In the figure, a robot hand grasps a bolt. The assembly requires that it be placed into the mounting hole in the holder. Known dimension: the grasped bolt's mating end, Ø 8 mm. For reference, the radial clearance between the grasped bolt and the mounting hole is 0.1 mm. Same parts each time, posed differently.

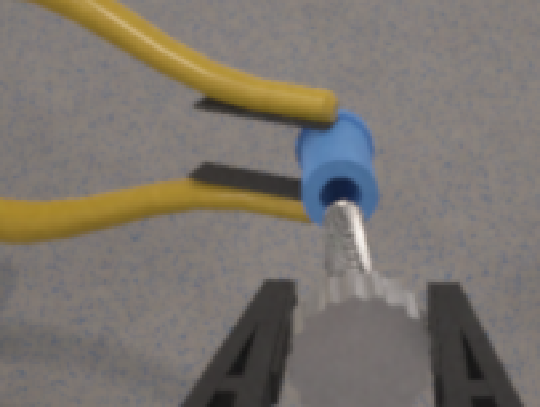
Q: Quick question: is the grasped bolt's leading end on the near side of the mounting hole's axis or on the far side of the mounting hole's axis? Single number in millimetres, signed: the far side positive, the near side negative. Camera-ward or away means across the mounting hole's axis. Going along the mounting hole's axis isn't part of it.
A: 0.1
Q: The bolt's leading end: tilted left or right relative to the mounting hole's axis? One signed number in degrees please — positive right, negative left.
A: 0
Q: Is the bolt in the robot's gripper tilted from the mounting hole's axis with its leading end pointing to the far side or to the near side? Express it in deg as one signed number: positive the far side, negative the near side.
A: 0
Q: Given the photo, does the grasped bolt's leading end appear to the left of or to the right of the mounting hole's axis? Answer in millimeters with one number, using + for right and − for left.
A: 0.0

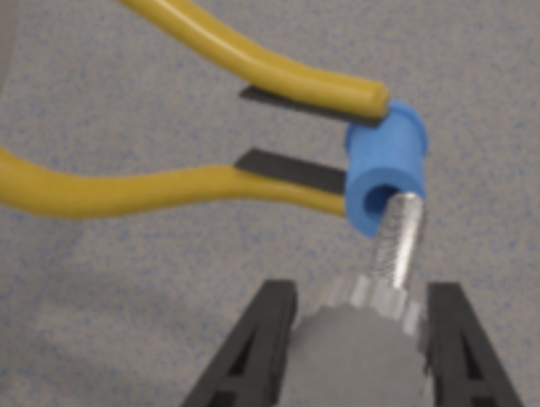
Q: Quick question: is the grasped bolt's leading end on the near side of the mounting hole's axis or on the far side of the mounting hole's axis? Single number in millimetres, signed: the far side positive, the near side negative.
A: 0.0
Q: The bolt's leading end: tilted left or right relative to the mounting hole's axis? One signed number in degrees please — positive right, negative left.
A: 10
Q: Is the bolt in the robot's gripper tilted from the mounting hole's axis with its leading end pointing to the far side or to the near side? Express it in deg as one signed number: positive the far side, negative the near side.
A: 2
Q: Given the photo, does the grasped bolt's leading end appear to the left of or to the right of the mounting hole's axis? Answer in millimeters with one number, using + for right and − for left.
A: 4.2
